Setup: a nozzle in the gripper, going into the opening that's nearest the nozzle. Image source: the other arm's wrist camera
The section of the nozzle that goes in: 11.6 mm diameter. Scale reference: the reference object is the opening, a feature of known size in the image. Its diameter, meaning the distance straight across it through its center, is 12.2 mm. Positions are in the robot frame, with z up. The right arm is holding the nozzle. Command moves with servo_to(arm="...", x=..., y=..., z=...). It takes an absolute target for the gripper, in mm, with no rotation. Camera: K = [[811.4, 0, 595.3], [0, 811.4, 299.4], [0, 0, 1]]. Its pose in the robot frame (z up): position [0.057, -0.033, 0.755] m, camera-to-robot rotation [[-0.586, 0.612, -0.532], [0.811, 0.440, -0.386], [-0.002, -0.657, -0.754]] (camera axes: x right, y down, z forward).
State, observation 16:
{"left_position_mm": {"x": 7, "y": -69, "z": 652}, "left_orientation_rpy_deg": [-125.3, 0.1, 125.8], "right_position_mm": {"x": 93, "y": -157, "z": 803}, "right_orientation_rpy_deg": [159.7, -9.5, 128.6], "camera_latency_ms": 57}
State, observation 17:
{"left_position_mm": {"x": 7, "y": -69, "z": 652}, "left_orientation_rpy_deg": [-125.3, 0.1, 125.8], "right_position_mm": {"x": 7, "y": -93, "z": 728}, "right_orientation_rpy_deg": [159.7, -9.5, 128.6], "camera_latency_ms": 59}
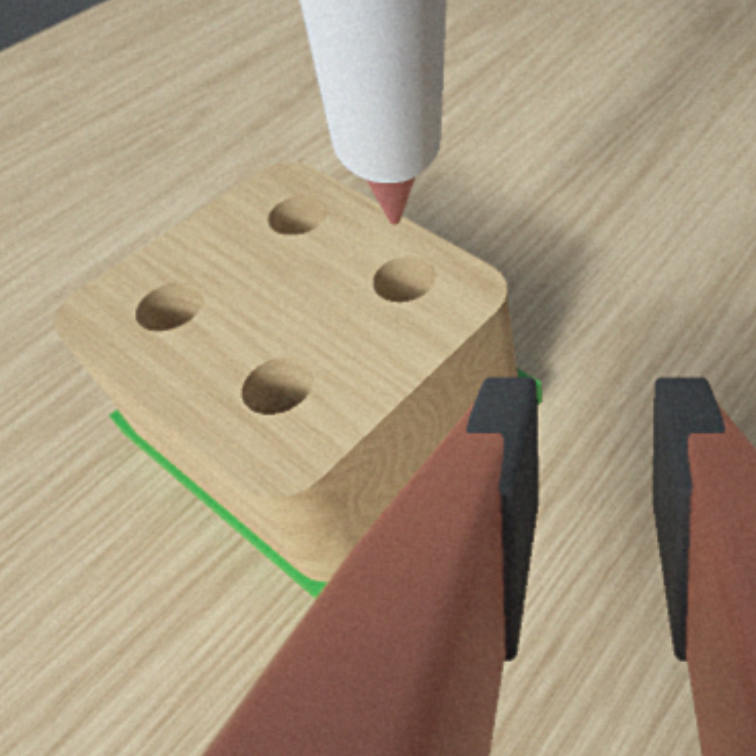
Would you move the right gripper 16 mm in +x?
servo_to(arm="right", x=23, y=-93, z=728)

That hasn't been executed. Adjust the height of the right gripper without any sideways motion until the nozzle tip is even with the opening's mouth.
servo_to(arm="right", x=7, y=-93, z=716)
